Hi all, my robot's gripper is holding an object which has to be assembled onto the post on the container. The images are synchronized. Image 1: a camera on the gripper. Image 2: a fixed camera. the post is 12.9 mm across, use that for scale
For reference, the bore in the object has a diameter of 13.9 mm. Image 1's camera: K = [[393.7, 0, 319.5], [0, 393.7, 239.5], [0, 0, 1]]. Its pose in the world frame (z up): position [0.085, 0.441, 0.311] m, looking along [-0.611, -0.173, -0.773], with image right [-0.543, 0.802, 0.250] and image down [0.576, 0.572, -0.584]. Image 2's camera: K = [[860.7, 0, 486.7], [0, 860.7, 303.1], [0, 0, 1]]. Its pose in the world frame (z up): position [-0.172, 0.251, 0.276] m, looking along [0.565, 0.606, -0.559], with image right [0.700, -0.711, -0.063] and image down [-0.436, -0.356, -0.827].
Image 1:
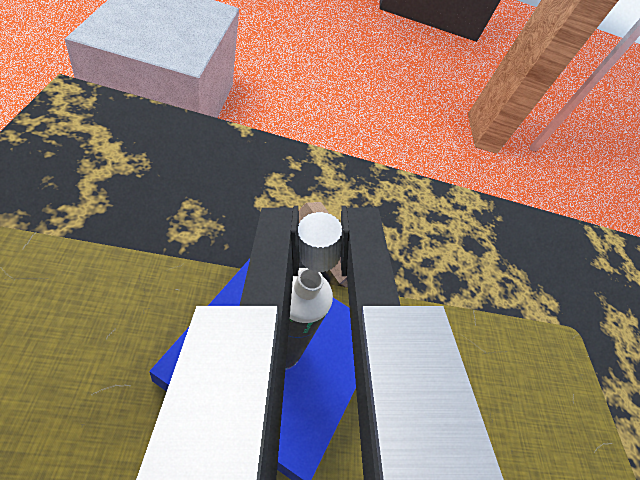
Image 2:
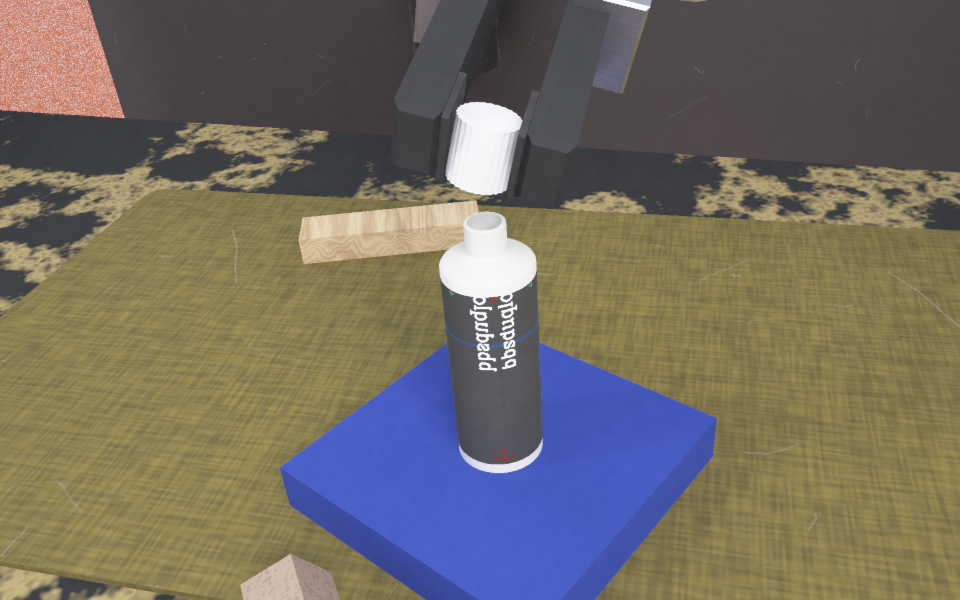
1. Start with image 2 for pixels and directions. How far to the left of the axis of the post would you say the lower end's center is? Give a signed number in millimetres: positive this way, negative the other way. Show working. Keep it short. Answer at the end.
Lower end at (477, 178), post at (484, 221)
Gap along the axis ≈ 15.8 mm
Pushed straight on, it lands at (481, 227)
Its miss has a component of 3.7 px left
Scale that way ≈ 3.38 px/mm
Offset = 3.7 / 3.38 = 1.1 mm
=> 1.1
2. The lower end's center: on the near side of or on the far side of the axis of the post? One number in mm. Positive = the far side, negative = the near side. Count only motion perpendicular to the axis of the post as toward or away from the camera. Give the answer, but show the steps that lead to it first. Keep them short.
Image 2: lower end at (477, 178), post at (484, 221)
Image 1: lower end at (319, 254), post at (310, 278)
Let g be the gap along the axis, d the offset away from image 2's camera, and s the offset to the right in image 2
s ≈ -1.1 mm
In image 2 it looks 12.4 mm out along the axis: 0.88 g + 0.48 d = 12.4
In image 1 it looks 11.6 mm out along the axis: 0.56 g - 0.7 d - 0.45 s = 11.6
Solving: g = 15.8 mm, d = -3.2 mm
=> -3.2
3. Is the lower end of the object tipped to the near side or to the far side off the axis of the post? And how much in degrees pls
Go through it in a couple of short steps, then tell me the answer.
Lower end at (477, 178)
10 mm back along its center line: (483, 146)
If it were straight, that would be at (474, 145)
The difference has a component of 0.6 px to the near side
At about 1.47 px/mm, that's 0.6 / 1.47 = 0.4 mm
Its tail end leans asin(0.4 / 10) = 2° that way, so its lower end points to the far side
=> 2° to the far side
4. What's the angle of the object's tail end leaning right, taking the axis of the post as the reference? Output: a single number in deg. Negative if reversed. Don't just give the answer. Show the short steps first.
Lower end at (477, 178)
10 mm back along its center line: (483, 146)
If it were straight, that would be at (474, 145)
The difference has a component of 8.9 px right
At about 3.6 px/mm, that's 8.9 / 3.6 = 2.5 mm
Its tail end leans asin(2.5 / 10) = 14° that way, so its lower end points left
=> 14
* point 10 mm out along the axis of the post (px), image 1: (316, 267)
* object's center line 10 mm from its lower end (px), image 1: (319, 241)
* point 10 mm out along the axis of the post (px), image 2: (482, 191)
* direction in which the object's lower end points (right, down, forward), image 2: [-0.19, 0.79, 0.58]
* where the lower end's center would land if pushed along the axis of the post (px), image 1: (311, 272)
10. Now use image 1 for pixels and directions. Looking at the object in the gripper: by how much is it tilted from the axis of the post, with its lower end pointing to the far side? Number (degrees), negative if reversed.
6
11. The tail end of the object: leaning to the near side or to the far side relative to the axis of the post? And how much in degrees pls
6° to the near side
